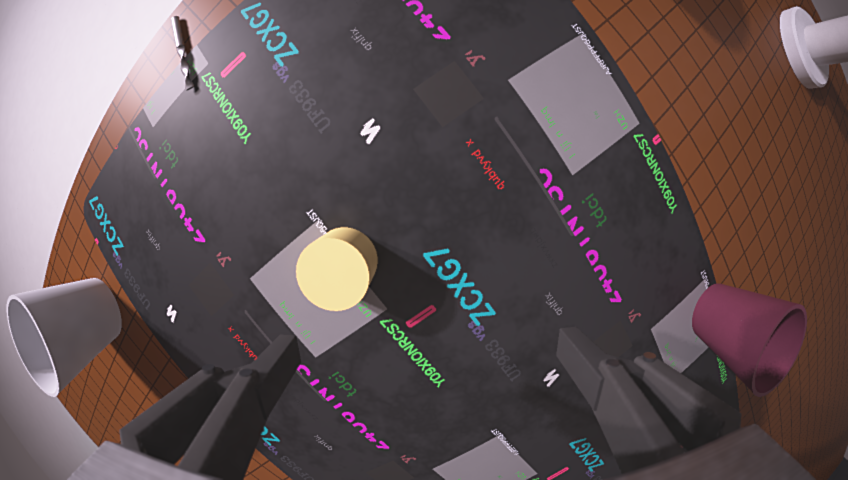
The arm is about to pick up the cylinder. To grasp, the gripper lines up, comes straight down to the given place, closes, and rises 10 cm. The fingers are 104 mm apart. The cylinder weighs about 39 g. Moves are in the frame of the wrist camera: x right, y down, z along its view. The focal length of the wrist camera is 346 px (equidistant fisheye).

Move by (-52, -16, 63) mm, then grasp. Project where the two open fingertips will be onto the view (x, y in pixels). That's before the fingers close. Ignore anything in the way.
(254, 286) and (427, 285)

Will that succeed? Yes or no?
Yes

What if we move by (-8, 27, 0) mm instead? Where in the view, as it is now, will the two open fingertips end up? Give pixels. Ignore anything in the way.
(286, 405) and (533, 403)

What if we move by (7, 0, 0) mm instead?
(315, 350) and (573, 341)
